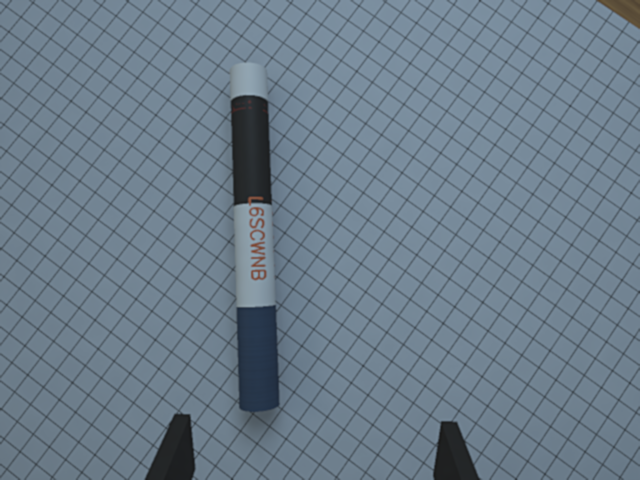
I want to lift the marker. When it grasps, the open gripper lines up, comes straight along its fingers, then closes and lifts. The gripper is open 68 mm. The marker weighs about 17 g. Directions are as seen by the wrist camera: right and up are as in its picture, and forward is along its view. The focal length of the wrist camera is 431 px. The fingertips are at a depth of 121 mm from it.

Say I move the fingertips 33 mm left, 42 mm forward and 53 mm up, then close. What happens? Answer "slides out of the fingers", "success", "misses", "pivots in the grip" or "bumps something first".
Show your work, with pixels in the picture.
Open fingertips: (140, 247) and (320, 252)
Their height above the table: 24 mm
Way in: clear.
Between the pads: nothing. They close 5 mm short of it.
Answer: misses

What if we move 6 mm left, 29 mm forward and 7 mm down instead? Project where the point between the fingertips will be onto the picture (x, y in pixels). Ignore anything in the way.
(297, 425)

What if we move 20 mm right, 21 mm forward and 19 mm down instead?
(375, 471)

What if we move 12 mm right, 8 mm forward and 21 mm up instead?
(354, 359)

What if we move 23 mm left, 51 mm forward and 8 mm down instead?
(259, 401)
